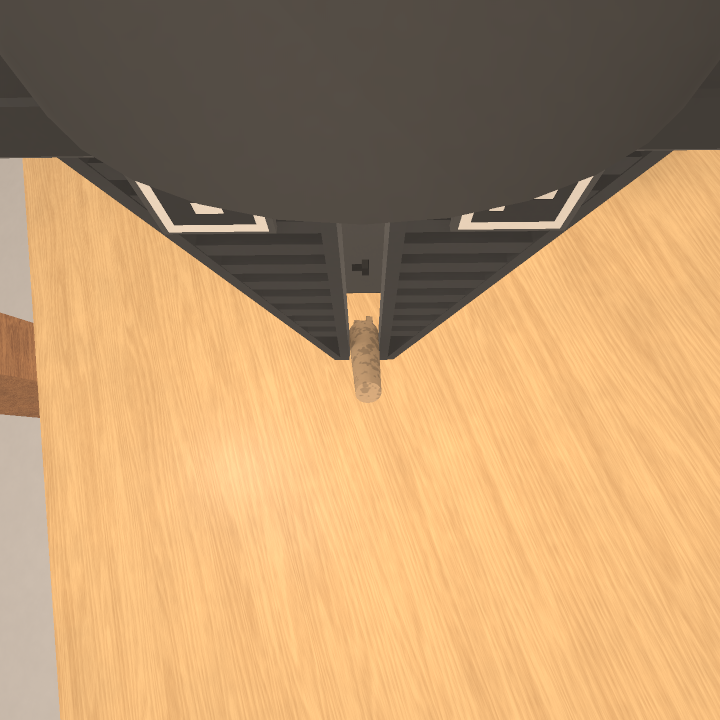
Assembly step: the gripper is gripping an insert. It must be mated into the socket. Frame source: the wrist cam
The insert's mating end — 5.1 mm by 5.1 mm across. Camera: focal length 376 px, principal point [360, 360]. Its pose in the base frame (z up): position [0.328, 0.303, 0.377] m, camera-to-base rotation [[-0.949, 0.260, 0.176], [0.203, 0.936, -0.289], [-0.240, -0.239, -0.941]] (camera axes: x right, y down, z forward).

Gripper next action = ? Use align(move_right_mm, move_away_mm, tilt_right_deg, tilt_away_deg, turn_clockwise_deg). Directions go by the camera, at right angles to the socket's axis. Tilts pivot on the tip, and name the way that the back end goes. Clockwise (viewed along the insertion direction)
align(0.2, -4.4, -1, 0, -7)

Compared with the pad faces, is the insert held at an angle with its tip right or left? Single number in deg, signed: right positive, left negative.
-2.6

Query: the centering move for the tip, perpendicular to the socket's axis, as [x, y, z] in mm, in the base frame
[-1.4, -2.5, 3.3]

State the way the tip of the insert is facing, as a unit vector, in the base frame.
[0.02, -0.80, -0.60]

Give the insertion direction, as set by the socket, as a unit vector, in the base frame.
[0.00, -0.80, -0.60]
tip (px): [362, 323]
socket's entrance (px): [360, 267]
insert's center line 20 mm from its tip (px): [366, 364]
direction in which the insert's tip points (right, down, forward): [-0.04, -0.60, 0.80]
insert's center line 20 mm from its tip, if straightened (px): [364, 364]
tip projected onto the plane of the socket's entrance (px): [360, 279]
